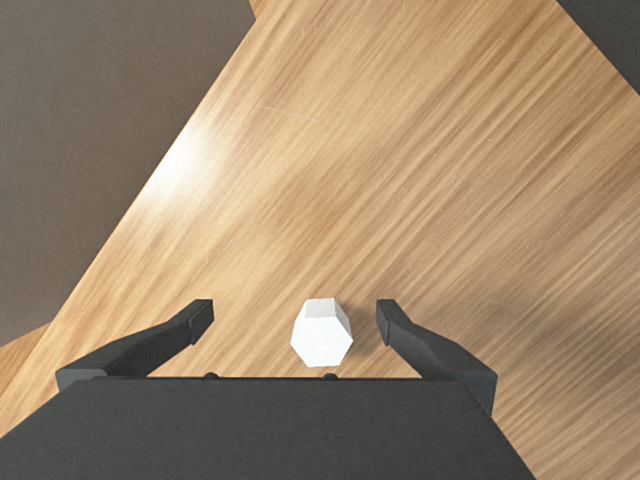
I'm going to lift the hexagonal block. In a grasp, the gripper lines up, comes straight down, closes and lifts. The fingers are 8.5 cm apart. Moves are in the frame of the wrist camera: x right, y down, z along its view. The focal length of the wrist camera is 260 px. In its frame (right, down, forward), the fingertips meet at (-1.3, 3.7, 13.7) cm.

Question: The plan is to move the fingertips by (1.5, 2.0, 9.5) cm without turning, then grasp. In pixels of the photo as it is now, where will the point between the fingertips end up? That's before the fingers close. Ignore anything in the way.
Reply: (321, 303)

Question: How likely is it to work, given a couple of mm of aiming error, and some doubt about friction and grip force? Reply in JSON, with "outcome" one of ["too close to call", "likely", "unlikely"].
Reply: {"outcome": "too close to call"}

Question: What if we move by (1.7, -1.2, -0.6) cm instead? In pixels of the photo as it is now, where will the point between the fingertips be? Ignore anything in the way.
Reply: (326, 289)

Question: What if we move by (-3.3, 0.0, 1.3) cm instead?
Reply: (239, 303)
